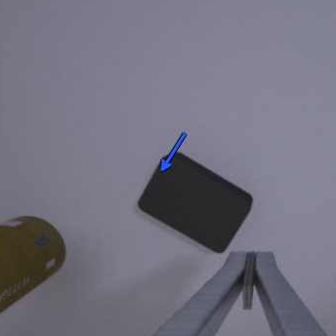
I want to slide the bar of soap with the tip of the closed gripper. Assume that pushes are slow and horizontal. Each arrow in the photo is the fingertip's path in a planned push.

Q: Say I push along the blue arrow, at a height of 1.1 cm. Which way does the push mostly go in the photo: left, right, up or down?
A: down

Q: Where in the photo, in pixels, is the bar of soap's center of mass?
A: [197, 201]

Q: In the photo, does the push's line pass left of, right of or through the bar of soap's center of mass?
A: Left of it

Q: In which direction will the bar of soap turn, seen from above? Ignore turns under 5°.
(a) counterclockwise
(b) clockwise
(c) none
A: a
